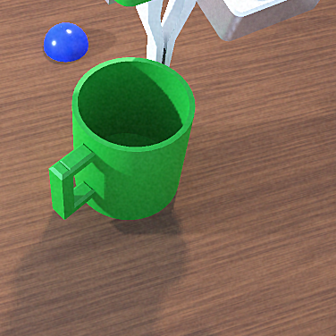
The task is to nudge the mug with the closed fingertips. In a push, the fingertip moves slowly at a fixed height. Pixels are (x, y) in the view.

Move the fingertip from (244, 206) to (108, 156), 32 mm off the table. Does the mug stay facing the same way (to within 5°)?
No
